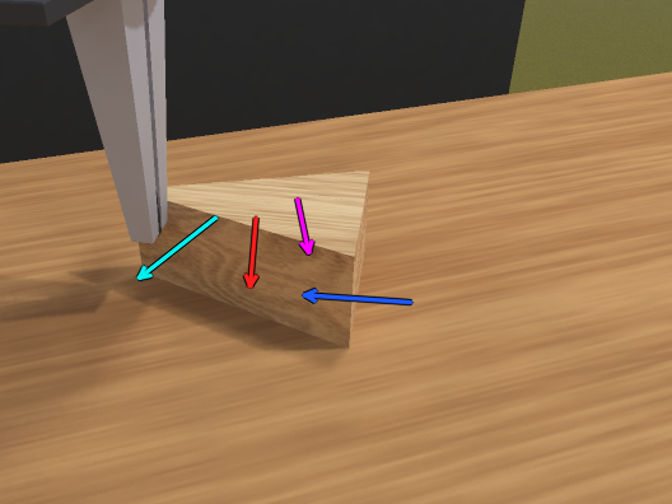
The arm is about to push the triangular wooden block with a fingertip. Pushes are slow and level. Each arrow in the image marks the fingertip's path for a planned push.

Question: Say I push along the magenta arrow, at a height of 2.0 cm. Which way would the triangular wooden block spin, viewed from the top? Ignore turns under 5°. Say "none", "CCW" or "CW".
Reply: CW
